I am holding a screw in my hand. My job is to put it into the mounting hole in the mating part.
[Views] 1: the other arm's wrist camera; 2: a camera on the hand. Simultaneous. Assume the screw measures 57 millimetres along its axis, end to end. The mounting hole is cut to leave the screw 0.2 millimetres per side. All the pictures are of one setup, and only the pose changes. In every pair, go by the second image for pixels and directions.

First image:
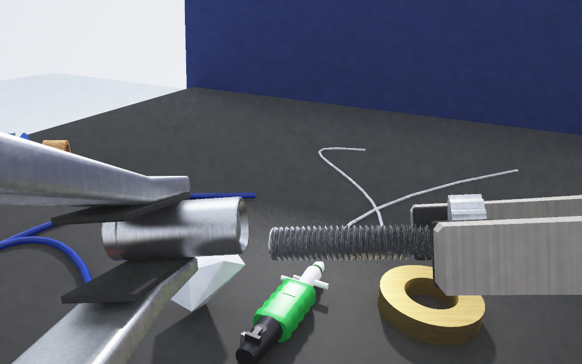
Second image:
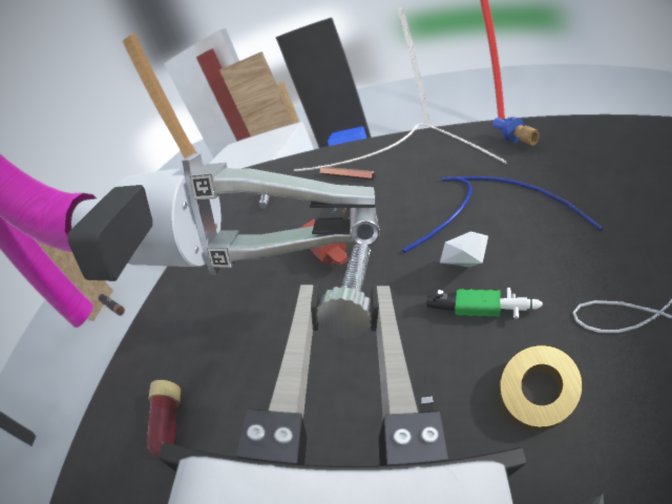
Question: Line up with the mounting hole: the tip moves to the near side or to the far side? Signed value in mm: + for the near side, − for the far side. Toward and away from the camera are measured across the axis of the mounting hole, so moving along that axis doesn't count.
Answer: 5.4
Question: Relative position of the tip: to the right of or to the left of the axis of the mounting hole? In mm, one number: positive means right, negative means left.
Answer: -2.9
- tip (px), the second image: (361, 250)
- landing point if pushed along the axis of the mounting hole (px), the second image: (360, 242)

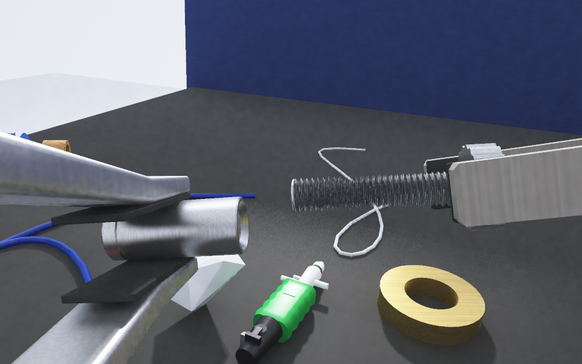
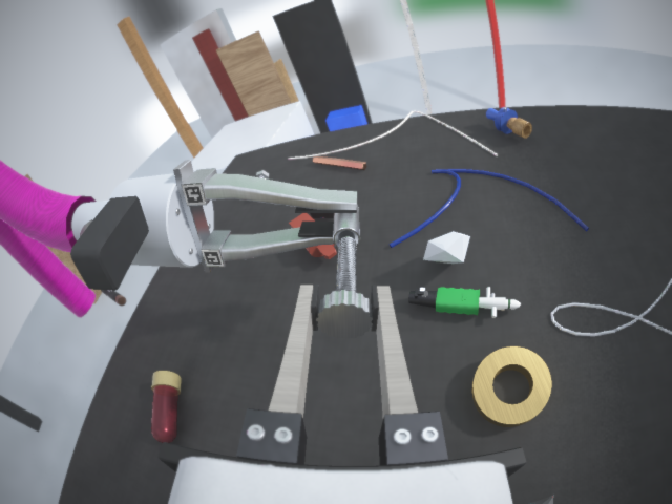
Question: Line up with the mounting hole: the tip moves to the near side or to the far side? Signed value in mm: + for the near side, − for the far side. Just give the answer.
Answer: -7.8
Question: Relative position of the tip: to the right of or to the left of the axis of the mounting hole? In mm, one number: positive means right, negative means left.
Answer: 0.7
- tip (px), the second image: (347, 243)
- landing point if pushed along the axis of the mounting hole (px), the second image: (347, 228)

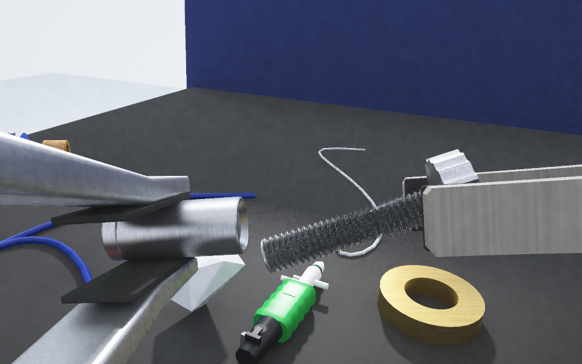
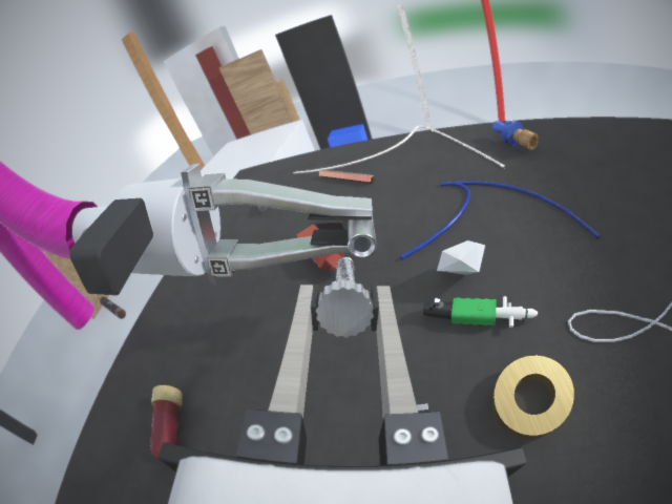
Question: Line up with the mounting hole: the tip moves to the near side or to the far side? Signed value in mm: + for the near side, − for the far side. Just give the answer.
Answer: 7.0
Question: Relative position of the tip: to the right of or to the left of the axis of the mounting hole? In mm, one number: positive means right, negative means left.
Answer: -10.3
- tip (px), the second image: (345, 264)
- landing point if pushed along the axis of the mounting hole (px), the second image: (345, 257)

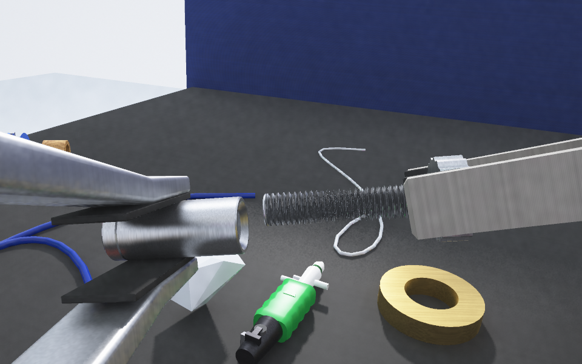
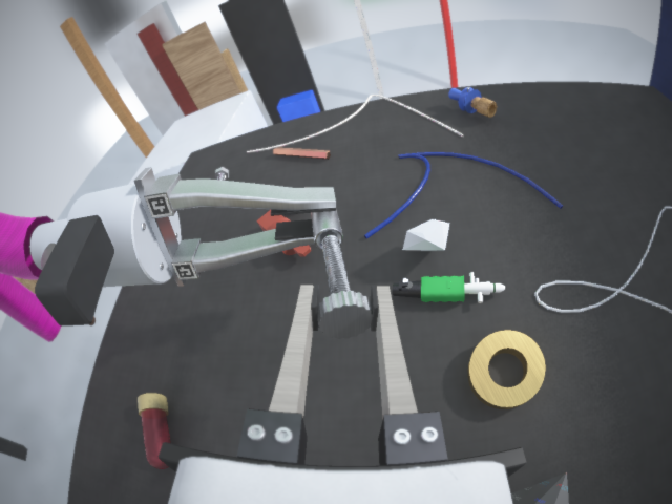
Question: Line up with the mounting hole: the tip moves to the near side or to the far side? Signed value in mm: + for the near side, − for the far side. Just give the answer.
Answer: -4.0
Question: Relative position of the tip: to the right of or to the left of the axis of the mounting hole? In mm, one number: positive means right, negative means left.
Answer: 0.6
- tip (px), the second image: (330, 242)
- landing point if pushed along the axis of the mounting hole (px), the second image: (329, 234)

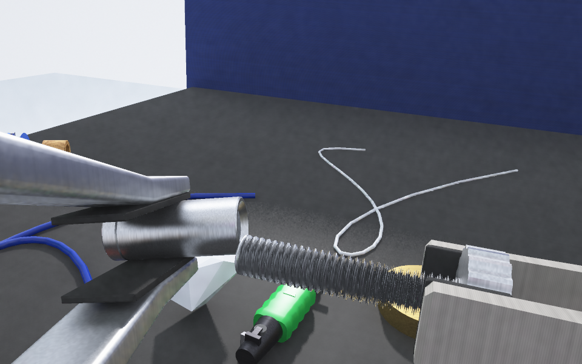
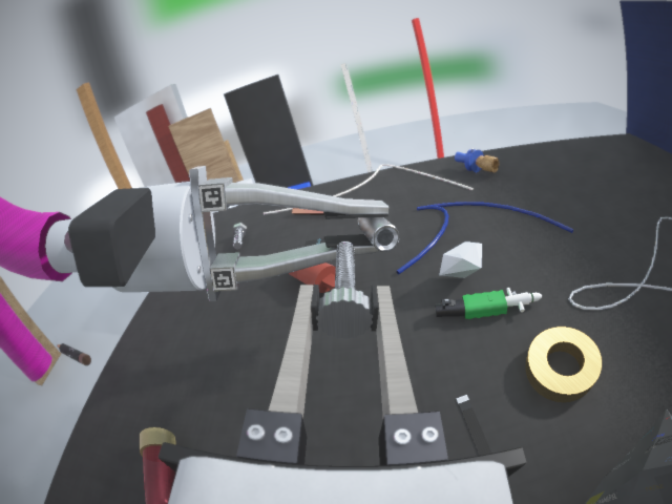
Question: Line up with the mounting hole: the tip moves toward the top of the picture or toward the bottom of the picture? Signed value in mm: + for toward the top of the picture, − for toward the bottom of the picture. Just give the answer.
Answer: 2.7
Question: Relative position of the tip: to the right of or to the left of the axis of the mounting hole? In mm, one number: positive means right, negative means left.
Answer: -25.9
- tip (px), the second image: (345, 248)
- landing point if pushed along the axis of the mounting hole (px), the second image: (343, 245)

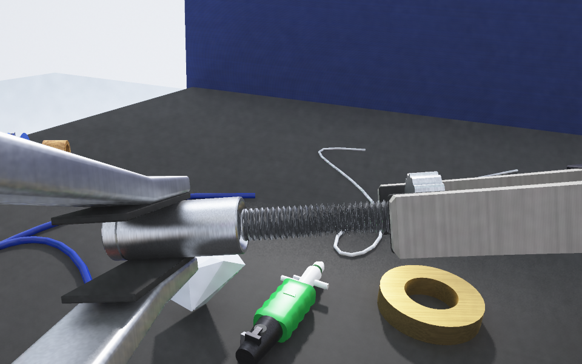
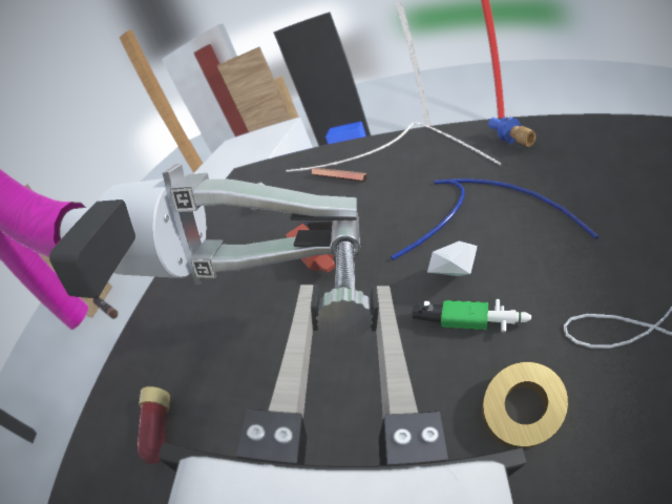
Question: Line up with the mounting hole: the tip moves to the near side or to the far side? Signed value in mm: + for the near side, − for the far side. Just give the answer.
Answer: 0.0
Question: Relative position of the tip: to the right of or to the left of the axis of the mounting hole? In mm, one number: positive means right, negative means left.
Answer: 0.0
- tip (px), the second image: (345, 248)
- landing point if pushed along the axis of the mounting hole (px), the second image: (345, 248)
